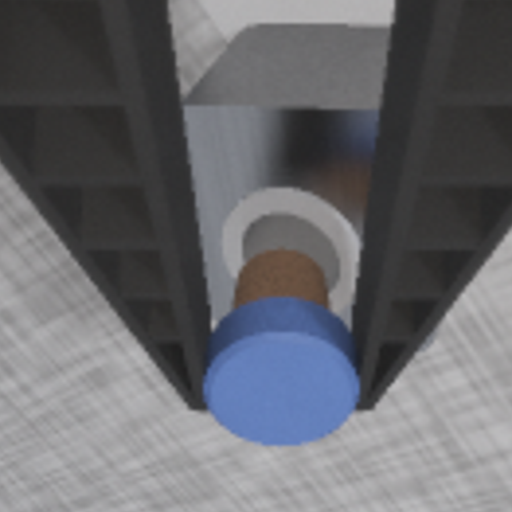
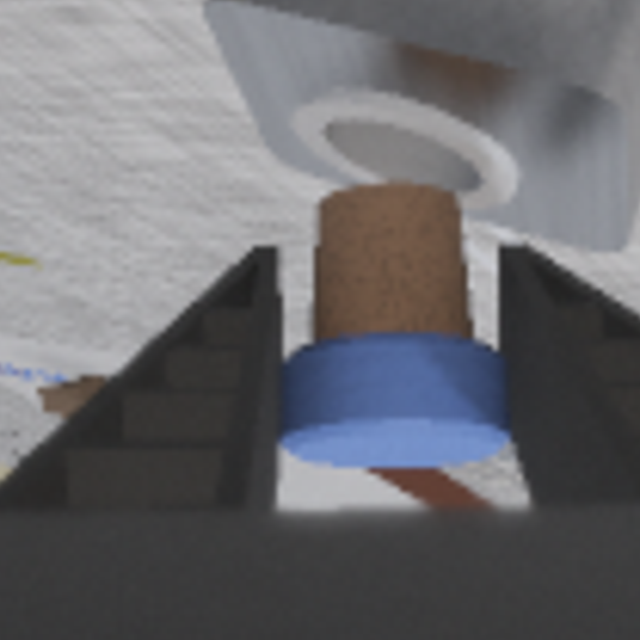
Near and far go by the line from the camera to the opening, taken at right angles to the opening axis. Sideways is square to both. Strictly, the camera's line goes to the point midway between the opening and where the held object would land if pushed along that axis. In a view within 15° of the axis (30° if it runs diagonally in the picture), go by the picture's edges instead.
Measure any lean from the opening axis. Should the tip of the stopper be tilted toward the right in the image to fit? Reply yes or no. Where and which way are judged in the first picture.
yes
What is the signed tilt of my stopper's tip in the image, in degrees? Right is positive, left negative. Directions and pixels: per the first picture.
-18.5°
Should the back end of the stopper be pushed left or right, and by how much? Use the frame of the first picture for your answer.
Left, 18.5°
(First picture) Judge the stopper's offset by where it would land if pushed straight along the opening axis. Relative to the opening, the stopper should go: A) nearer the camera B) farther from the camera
A
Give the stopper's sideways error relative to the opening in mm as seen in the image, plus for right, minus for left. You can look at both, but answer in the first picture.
+1 mm
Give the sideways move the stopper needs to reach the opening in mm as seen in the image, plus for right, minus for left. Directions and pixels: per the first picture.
-1 mm
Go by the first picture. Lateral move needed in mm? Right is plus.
-1 mm
